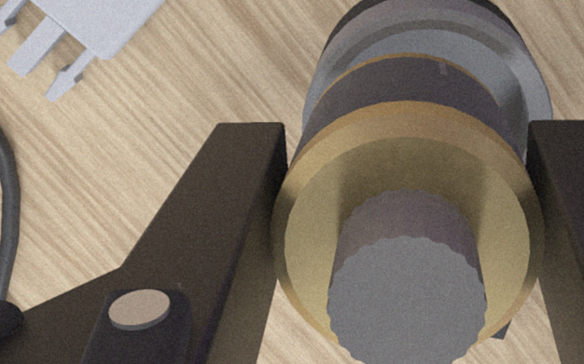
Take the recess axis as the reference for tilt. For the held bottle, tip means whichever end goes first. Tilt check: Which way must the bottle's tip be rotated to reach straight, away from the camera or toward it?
The tip must be rotated 3° toward the camera.
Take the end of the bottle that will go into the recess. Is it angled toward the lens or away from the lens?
Away from the lens
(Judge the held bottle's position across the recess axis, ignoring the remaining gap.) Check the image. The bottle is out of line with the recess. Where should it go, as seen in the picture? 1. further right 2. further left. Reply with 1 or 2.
1
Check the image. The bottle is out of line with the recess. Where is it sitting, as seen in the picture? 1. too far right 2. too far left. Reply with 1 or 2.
2
